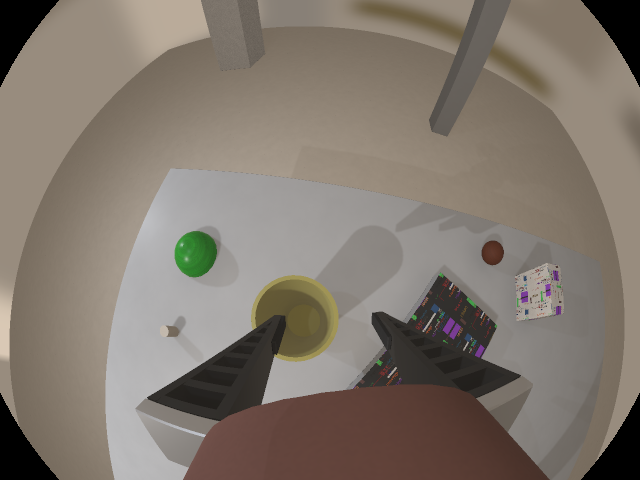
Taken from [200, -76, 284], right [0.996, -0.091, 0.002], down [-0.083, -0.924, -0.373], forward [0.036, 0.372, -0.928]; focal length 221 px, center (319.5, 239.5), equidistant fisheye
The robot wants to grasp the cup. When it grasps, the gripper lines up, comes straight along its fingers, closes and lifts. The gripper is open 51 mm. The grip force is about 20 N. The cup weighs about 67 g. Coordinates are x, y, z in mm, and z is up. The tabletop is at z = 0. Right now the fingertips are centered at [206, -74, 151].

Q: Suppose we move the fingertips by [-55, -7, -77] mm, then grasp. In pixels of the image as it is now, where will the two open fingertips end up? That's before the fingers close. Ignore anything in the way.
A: [242, 331] and [294, 333]

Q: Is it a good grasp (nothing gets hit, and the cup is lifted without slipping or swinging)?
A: No.
